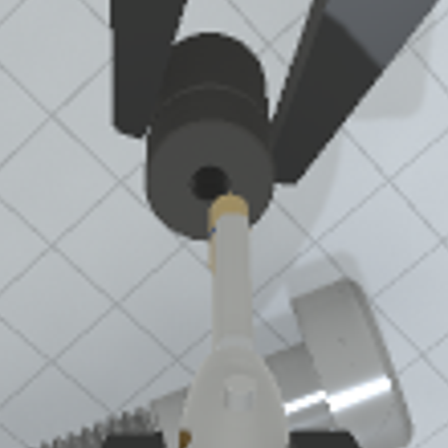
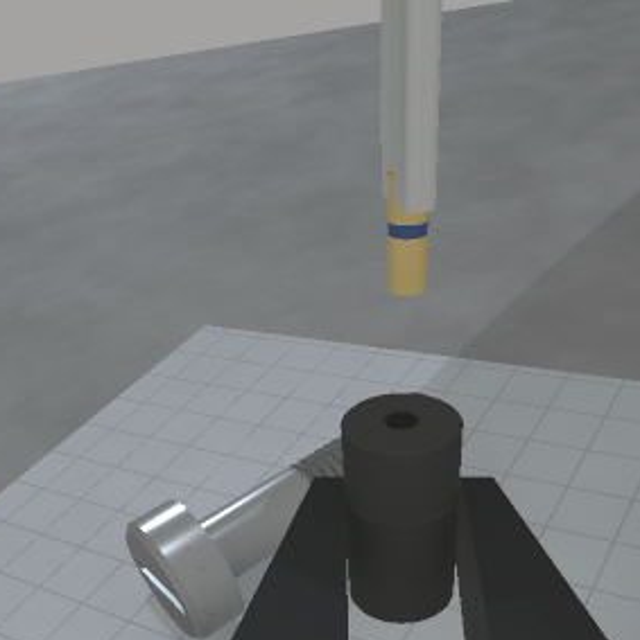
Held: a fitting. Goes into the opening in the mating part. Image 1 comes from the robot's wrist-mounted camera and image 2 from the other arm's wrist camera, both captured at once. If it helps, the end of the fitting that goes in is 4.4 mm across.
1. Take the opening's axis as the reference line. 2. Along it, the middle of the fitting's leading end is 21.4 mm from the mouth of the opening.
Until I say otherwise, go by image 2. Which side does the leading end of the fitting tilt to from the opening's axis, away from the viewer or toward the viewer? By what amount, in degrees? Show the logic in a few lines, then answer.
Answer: Leading end at (407, 289)
20 mm back along its center line: (409, 93)
If it were straight, that would be at (408, 93)
The difference has a component of 0.2 px away from the viewer
At about 1.77 px/mm, that's 0.2 / 1.77 = 0.1 mm
Its back end leans asin(0.1 / 20) = 0° that way
Final answer: 0°

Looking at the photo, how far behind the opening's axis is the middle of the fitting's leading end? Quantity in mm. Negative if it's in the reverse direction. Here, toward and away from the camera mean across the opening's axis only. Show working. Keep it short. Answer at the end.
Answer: Image 2: leading end at (407, 289), opening at (401, 420)
Image 1: leading end at (229, 211), opening at (209, 183)
Let g be the gap along the axis, d the offset away from image 2's camera, and s the offset to the right in image 2
s ≈ 0.6 mm
In image 2 it looks 15.1 mm out along the axis: 0.87 g + 0.5 d = 15.1
In image 1 it looks 3.1 mm out along the axis: 0.43 g + 0.83 d - 0.36 s = 3.1
Solving: g = 21.4 mm, d = -7.1 mm
Final answer: -7.1

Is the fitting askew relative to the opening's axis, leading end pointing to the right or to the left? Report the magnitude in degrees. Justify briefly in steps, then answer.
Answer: Leading end at (407, 289)
20 mm back along its center line: (409, 93)
If it were straight, that would be at (408, 93)
The difference has a component of 1.0 px to the right
At about 10.04 px/mm, that's 1.0 / 10.04 = 0.1 mm
Its back end leans asin(0.1 / 20) = 0° that way
Final answer: 0°
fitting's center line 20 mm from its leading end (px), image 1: (231, 299)
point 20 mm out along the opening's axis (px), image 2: (401, 278)
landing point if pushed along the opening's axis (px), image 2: (405, 446)
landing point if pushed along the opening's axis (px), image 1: (226, 134)

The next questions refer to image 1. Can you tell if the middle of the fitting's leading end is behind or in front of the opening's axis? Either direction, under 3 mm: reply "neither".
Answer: in front

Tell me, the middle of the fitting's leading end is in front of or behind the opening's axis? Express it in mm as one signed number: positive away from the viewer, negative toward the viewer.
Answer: -6.7

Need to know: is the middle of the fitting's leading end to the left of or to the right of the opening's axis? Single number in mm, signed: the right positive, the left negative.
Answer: 2.3

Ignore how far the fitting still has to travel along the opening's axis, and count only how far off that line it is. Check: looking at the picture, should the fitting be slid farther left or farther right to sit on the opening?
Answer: Farther left
